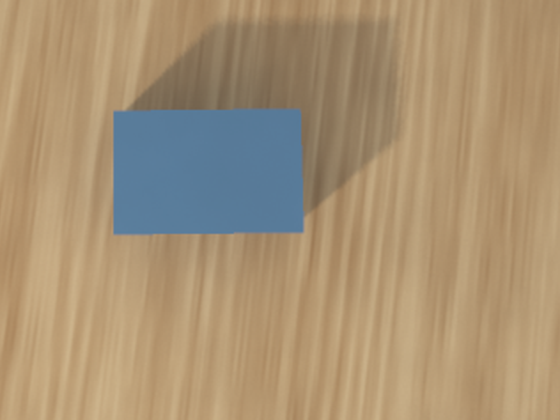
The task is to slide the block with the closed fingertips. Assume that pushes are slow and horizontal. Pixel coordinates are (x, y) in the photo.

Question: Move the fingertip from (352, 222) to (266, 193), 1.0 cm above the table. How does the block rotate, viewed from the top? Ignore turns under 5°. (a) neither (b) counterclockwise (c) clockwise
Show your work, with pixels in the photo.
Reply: In the photo, it goes mostly left.
The center of mass is at (205, 171).
The push's line passes through the center of mass.
Pushing left, through the center of mass, slides it with almost no turn.
Answer: a
